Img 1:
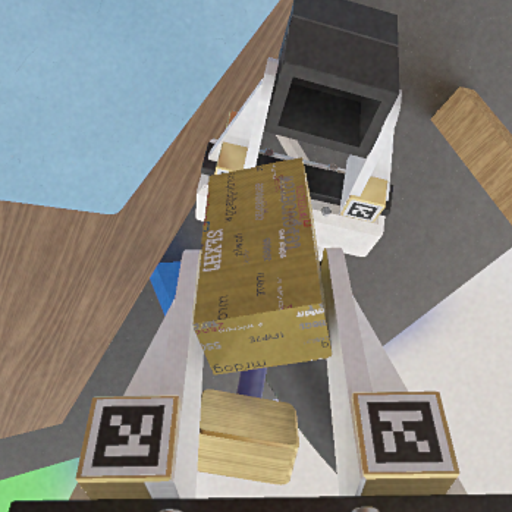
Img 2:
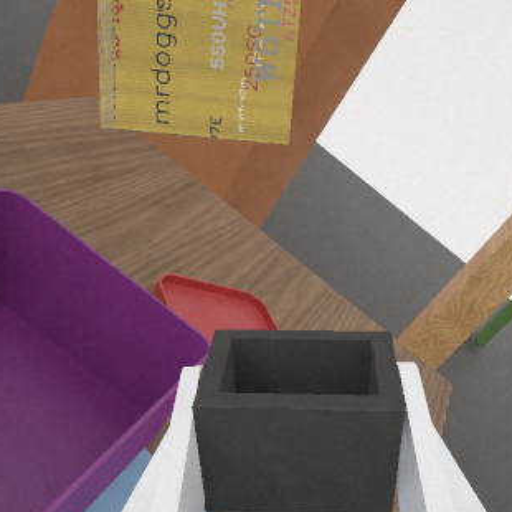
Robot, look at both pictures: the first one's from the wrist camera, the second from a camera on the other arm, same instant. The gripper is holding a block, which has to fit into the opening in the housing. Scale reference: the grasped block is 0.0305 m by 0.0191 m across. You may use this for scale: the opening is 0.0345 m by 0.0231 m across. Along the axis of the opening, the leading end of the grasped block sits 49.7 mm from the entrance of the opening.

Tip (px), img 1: (261, 191)
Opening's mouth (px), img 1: (327, 113)
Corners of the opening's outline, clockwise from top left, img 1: (292, 76), (381, 101), (359, 147), (277, 125)
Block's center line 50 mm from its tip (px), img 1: (263, 294)
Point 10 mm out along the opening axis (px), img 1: (326, 130)
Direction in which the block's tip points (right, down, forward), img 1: [0.00, -0.66, 0.75]
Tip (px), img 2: (192, 136)
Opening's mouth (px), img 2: (300, 364)
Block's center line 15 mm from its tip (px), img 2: (195, 43)
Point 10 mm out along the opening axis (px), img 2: (300, 326)
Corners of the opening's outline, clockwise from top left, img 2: (231, 338), (372, 340), (379, 395), (218, 392)
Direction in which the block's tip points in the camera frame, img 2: [-0.08, 0.92, 0.37]
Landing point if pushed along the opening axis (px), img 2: (214, 363)
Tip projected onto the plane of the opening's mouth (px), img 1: (278, 100)

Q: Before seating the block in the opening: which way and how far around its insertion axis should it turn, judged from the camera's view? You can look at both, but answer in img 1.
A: clockwise 26°

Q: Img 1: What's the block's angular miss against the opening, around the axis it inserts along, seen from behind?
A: 26 degrees counterclockwise

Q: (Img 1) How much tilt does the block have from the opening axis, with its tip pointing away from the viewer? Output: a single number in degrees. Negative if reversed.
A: 13

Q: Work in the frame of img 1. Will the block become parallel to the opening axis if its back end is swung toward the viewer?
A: No

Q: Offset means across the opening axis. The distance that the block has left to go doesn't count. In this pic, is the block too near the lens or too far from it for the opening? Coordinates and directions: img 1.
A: Too near

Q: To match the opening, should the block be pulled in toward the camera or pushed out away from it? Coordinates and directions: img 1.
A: Pushed out

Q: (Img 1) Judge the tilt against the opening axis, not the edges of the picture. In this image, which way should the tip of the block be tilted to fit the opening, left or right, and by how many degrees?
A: Right, 7 degrees

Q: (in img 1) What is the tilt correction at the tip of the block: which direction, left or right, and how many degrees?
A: Right, 7°

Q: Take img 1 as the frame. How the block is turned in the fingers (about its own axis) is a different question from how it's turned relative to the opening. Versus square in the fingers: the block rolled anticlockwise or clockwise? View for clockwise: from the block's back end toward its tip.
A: Anticlockwise
